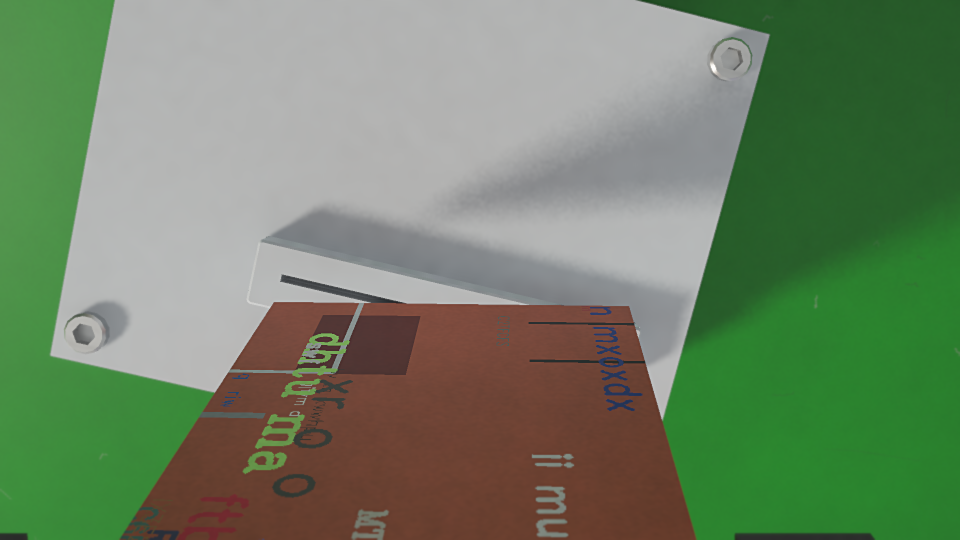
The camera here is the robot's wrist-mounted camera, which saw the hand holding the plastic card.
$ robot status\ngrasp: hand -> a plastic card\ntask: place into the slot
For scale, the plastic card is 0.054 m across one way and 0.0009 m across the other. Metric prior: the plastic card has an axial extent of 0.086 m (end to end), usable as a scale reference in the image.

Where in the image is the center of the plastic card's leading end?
(450, 306)

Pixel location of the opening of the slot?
(445, 316)

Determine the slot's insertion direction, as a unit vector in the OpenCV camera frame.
[-0.02, -0.14, 0.99]

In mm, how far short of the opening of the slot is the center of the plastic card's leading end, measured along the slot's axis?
Hard to tell from nearly end-on: roughly 4 to 20 mm. A look from the side would help.

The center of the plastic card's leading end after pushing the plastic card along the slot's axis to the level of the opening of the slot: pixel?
(450, 295)

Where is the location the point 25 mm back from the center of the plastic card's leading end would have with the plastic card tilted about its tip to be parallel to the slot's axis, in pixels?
(448, 344)

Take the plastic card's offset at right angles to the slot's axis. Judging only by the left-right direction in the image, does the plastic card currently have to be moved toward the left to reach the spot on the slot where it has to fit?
Yes

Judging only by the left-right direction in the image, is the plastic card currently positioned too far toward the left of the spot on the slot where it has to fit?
No

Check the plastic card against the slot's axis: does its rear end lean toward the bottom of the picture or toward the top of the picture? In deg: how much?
13° down

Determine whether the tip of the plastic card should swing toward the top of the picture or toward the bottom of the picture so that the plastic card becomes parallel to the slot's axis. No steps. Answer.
Down

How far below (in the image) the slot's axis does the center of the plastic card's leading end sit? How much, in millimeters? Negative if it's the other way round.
-3.3

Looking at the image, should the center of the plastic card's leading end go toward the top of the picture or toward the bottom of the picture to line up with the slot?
Down

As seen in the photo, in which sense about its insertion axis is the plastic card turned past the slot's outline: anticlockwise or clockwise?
anticlockwise

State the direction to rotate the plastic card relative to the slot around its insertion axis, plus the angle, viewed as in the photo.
clockwise, 14°
